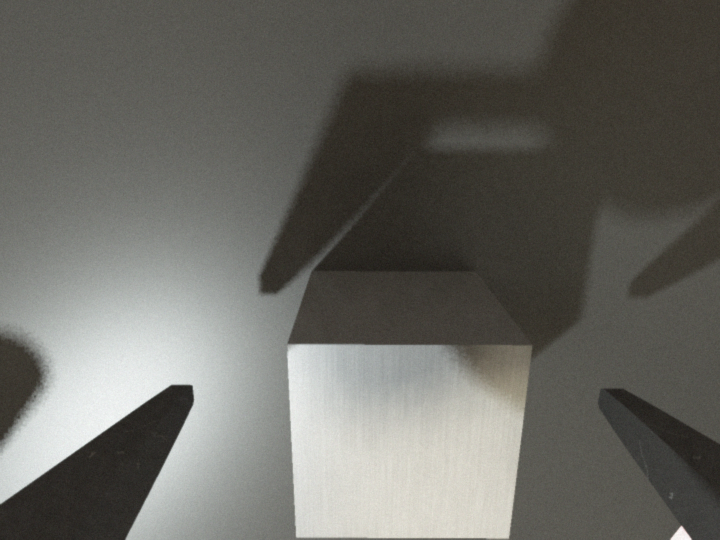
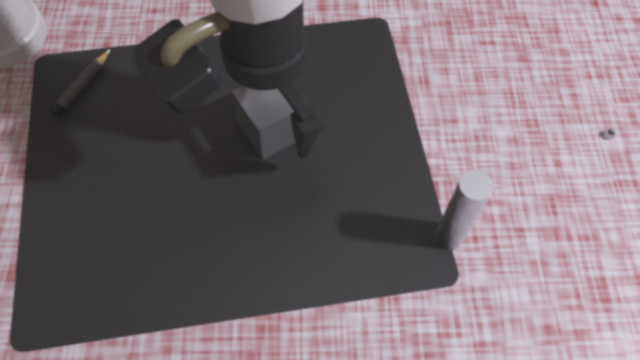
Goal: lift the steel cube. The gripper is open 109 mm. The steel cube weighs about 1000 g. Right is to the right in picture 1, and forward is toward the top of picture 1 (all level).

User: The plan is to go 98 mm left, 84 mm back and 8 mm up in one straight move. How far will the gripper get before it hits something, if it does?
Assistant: About 39 mm
